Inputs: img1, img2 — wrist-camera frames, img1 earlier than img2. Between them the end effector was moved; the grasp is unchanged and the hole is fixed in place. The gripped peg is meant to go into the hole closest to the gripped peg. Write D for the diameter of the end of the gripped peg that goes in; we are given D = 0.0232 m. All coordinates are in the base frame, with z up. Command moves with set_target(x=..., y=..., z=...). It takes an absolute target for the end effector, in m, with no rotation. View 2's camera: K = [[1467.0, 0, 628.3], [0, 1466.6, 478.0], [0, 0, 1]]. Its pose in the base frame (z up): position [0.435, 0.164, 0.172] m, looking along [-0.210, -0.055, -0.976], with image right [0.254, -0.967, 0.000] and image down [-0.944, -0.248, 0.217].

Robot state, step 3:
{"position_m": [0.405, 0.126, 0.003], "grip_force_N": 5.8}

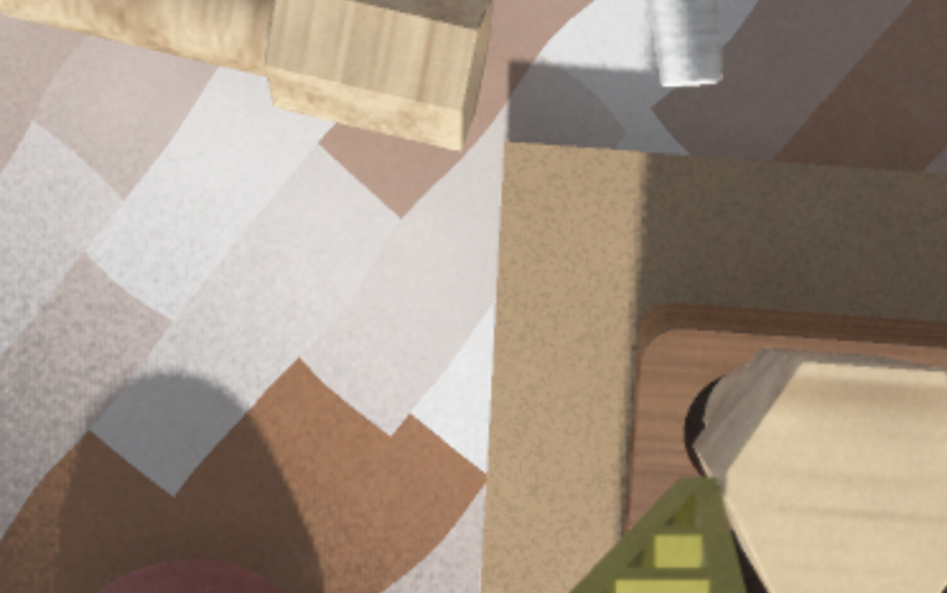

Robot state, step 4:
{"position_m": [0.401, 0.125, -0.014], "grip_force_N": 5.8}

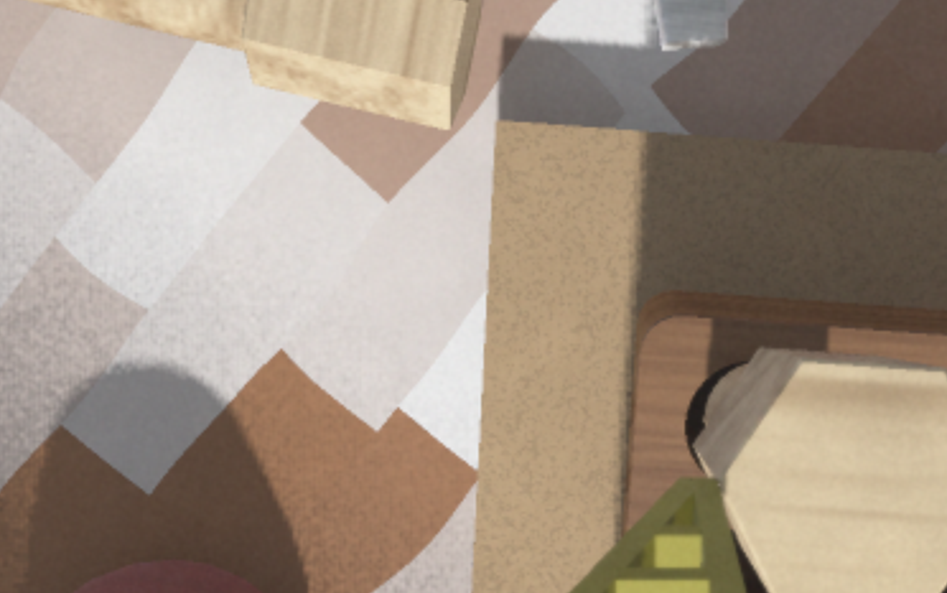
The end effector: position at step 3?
[0.405, 0.126, 0.003]
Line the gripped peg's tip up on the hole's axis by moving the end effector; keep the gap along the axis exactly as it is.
set_target(x=0.399, y=0.126, z=-0.014)
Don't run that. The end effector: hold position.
set_target(x=0.401, y=0.125, z=-0.014)
